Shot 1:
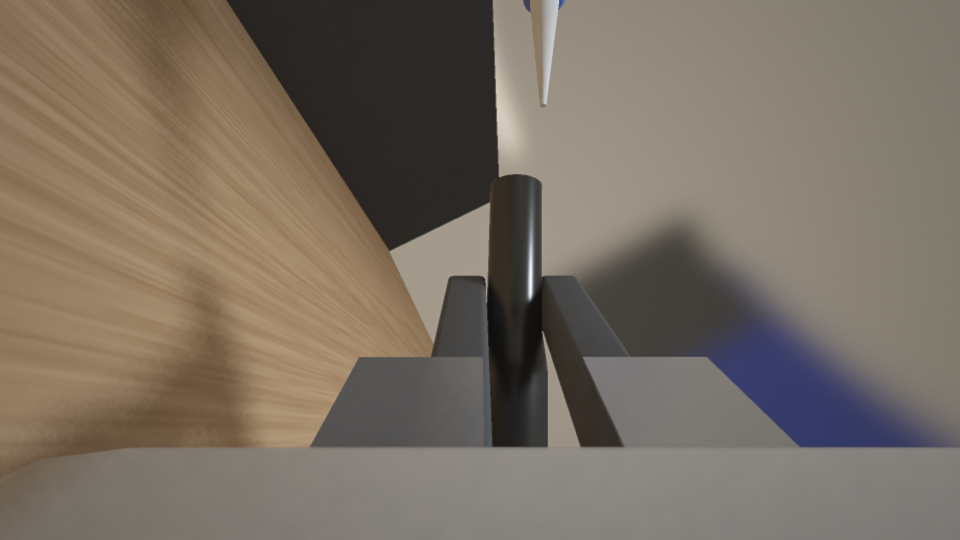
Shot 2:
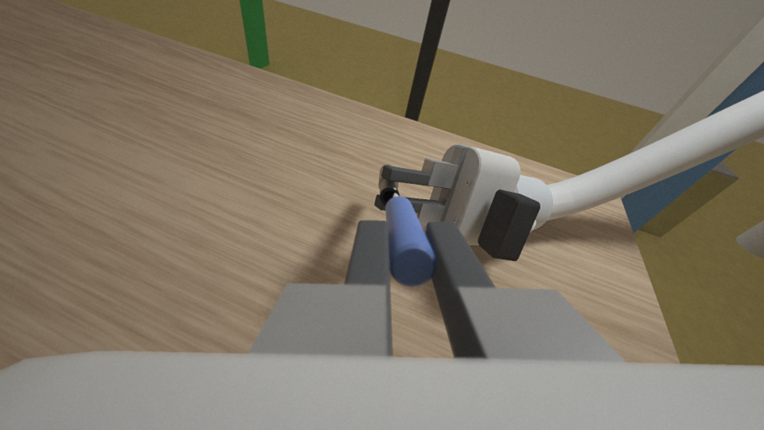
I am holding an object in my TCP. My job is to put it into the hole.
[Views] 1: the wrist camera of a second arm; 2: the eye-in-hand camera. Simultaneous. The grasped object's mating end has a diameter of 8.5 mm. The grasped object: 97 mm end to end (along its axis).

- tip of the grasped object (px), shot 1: (543, 105)
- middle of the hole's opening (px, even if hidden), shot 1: (516, 184)
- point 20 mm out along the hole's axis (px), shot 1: (517, 117)
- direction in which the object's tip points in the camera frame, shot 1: [-0.04, 0.98, -0.18]
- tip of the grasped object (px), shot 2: (395, 194)
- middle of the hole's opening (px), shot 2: (389, 197)
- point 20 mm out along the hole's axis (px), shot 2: (390, 204)
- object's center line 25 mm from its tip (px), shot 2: (397, 204)
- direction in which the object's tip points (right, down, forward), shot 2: [0.00, -0.26, 0.96]
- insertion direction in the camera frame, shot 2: [0.00, -0.27, 0.96]
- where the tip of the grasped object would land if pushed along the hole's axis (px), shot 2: (393, 187)
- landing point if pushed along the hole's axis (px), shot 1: (542, 183)
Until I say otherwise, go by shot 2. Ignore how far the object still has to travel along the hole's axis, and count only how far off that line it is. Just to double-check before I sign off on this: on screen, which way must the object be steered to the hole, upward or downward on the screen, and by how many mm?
Downward, 6.4 mm
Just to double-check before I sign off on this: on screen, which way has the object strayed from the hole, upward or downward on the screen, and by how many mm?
Upward, 6.4 mm
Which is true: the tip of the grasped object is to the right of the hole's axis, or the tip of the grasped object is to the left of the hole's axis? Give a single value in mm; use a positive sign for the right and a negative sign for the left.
2.8
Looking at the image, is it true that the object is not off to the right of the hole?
No
